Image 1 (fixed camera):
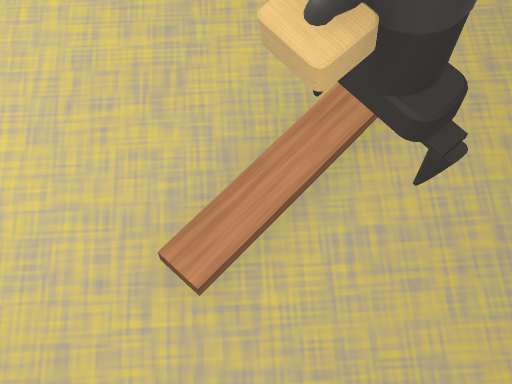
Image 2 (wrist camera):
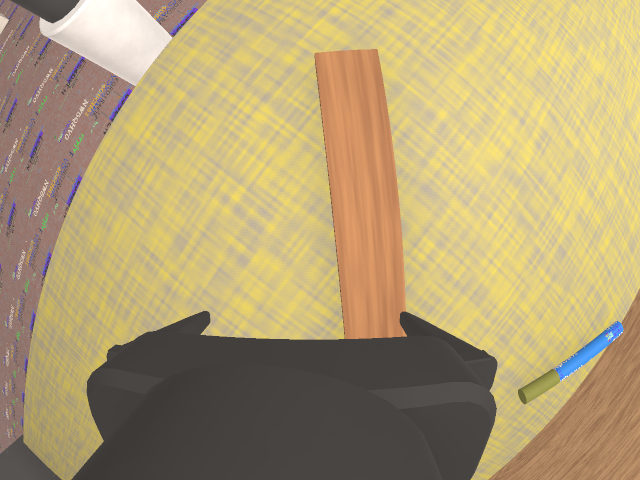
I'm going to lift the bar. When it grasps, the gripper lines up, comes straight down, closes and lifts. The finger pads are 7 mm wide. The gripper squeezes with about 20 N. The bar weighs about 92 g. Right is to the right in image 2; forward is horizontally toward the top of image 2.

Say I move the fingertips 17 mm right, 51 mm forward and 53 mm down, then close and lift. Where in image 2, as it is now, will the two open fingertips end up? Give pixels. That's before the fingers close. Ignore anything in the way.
[260, 209] and [408, 208]

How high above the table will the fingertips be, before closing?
9 mm

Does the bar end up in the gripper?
Yes.
